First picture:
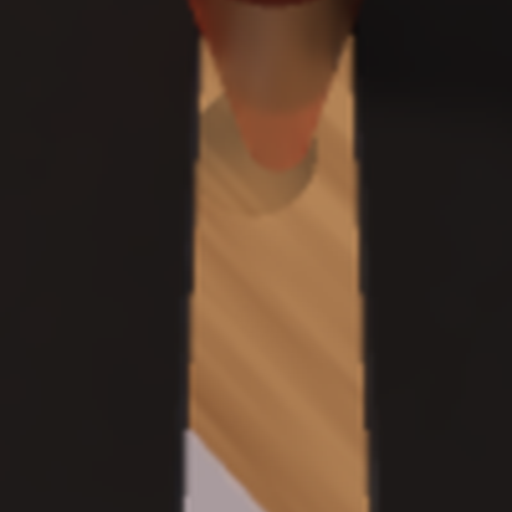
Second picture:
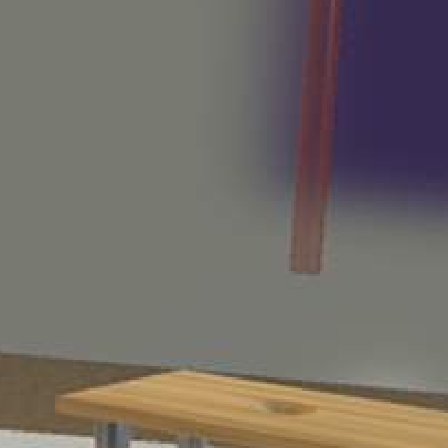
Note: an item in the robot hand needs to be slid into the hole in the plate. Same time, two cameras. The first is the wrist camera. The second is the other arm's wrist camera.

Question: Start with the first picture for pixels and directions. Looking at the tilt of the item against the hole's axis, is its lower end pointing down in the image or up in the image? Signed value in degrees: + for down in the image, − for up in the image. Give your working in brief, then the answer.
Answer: Lower end at (277, 138)
50 mm back along its center line: (277, 95)
If it were straight, that would be at (278, 94)
The difference has a component of 1.1 px down in the image
At about 21.53 px/mm, that's 1.1 / 21.53 = 0.1 mm
Its tail end leans asin(0.1 / 50) = 0° that way
=> 0
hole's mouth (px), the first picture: (252, 150)
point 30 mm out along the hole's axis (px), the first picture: (248, 132)
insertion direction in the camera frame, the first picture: [0.00, 0.24, 0.97]
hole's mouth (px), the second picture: (283, 407)
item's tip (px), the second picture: (304, 273)
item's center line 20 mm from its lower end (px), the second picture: (315, 126)
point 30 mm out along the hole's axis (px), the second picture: (297, 199)
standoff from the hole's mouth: 19.9 mm
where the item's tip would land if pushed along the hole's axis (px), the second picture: (294, 407)
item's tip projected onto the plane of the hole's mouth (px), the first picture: (277, 149)
